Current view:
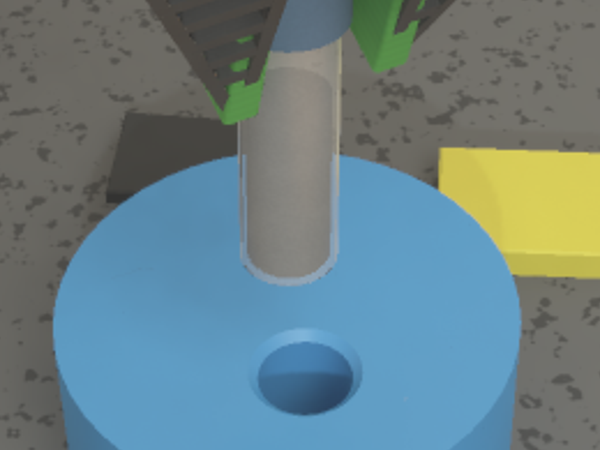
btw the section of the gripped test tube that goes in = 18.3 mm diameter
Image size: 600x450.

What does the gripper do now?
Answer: Swing the gripped test tube's upper end 5 degrees towards the camera, pivoting on its tip. Move the gripped test tube 2.7 mm right and 0.6 mm away from the camera. Then slide it straight in.
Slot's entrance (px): (305, 371)
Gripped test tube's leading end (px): (288, 256)
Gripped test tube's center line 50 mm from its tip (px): (288, 40)
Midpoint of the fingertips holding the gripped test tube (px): (294, 49)
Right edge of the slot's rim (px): (353, 370)
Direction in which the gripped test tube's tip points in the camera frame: [0.00, 0.77, 0.64]
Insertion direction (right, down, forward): [0.01, 0.71, 0.70]
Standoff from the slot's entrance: 33.9 mm
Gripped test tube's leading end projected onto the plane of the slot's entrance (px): (291, 374)
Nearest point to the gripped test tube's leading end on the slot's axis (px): (303, 254)
